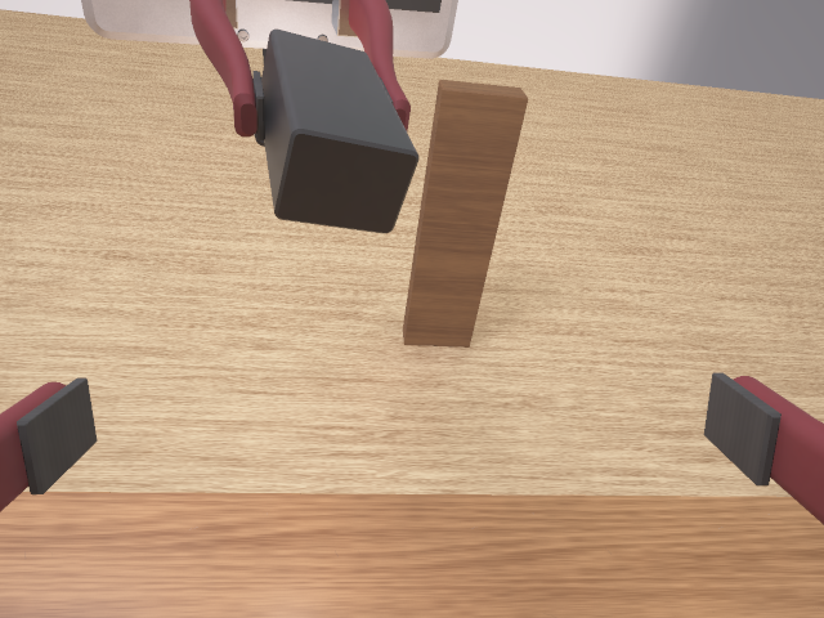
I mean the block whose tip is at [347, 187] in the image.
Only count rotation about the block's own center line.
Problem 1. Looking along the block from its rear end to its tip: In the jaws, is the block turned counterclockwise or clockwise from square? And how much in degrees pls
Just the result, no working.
11 deg counterclockwise
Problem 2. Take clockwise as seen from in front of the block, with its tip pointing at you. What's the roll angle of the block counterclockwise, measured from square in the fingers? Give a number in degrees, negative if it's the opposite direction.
-11
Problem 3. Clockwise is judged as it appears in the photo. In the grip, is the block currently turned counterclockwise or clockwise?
Clockwise
